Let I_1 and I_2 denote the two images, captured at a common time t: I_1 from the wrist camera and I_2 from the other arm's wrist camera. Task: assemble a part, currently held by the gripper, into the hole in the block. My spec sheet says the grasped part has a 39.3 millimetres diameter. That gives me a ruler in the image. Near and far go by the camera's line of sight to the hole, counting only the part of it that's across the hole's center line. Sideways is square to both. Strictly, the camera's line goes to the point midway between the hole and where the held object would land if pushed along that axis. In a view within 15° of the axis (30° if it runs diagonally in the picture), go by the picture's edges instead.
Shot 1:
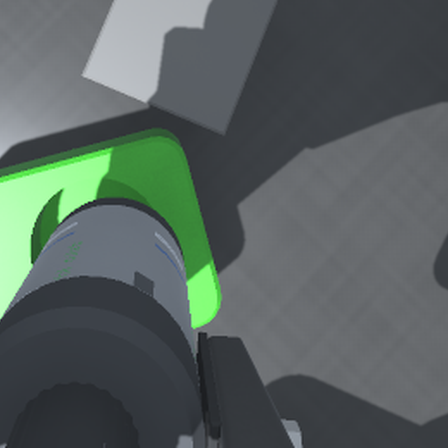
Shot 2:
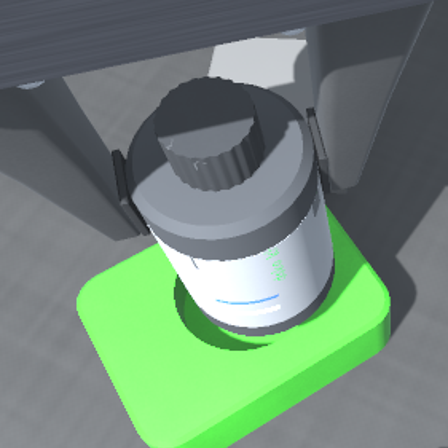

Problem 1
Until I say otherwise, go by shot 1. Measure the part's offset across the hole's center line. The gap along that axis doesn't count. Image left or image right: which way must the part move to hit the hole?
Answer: Image left
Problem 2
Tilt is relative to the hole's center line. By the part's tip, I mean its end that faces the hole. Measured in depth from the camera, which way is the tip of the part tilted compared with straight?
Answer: Toward the camera
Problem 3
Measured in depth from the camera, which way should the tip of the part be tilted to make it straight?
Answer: Away from the camera
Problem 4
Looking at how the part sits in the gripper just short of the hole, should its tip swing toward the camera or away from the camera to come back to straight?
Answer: Its tip should swing 2° away from the camera.
